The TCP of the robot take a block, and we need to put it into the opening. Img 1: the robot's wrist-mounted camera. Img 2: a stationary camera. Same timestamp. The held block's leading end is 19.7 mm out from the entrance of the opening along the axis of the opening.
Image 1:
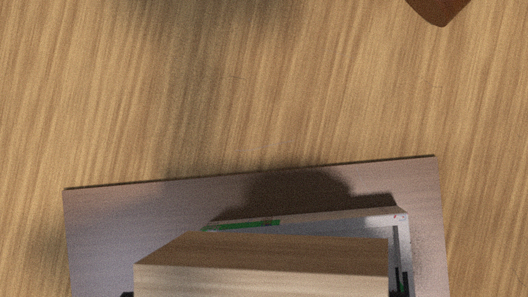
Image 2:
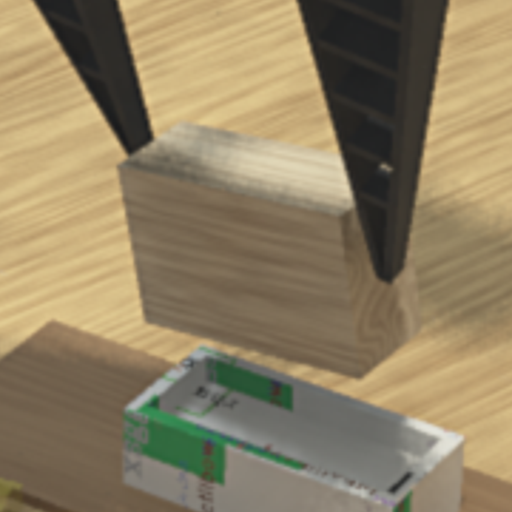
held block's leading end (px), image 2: (281, 326)
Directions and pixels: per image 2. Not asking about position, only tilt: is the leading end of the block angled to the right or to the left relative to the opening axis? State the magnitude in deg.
right, 9 deg
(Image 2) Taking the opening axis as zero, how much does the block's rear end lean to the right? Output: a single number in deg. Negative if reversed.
-9
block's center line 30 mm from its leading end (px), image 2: (262, 201)
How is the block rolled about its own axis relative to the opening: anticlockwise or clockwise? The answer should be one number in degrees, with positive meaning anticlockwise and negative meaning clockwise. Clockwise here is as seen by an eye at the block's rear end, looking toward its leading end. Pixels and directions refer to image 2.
-5
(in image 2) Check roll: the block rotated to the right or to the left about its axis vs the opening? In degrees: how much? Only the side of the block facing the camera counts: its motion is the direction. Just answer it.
left, 5 deg
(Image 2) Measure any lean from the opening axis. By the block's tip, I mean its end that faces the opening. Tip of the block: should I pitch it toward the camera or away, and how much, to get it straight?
Away, 3°
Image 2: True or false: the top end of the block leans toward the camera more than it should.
False
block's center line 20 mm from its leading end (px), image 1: (270, 294)
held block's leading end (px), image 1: (284, 272)
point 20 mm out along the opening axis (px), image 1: (307, 286)
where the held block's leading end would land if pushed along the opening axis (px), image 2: (278, 403)
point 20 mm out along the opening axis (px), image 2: (295, 343)
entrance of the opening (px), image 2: (293, 421)
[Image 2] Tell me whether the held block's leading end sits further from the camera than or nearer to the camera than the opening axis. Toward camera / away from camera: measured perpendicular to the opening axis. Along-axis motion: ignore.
further
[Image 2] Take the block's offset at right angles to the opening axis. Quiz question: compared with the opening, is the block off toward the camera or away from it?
Away from it
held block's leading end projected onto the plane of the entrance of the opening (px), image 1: (286, 258)
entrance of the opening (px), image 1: (306, 270)
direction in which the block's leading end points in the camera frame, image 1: [0.21, -0.07, 0.98]
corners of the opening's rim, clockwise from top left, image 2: (146, 405), (206, 355), (442, 438), (385, 492)
